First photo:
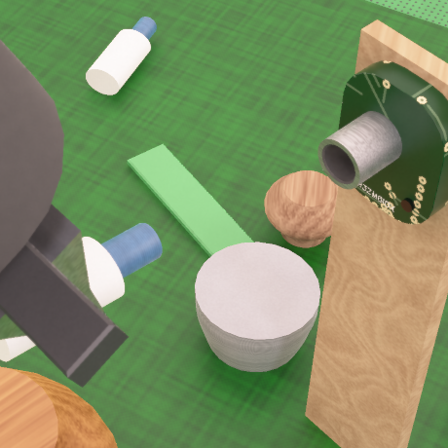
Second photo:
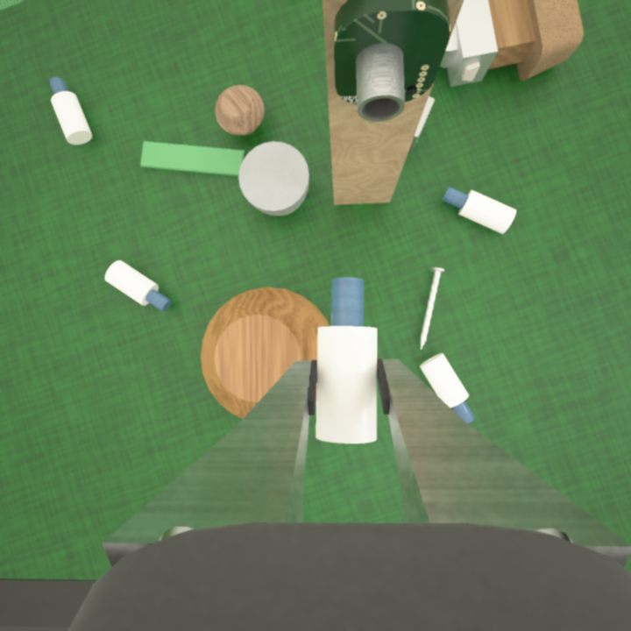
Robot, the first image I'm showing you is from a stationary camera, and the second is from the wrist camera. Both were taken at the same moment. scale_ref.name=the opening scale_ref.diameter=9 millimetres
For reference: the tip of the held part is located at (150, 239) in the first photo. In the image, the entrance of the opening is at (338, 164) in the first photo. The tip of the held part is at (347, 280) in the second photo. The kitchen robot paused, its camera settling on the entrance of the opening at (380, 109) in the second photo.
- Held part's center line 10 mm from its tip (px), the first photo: (111, 261)
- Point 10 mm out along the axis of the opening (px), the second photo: (381, 146)
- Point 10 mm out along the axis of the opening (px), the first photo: (305, 186)

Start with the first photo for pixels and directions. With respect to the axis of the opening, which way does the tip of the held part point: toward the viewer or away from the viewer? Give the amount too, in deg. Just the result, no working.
Away, 2°
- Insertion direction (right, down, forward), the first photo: [0.77, -0.48, 0.42]
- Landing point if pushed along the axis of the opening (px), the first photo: (306, 139)
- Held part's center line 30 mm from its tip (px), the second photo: (346, 398)

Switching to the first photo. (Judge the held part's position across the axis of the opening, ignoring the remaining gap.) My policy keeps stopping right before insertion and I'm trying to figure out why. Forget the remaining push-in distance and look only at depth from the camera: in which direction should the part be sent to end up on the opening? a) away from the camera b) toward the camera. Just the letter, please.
b

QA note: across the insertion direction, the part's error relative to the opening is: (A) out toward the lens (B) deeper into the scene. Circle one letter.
B
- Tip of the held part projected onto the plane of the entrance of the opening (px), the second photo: (343, 109)

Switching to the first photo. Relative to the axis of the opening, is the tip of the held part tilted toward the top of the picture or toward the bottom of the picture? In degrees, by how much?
Down, 3°

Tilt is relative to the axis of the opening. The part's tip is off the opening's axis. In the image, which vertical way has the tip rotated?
Down
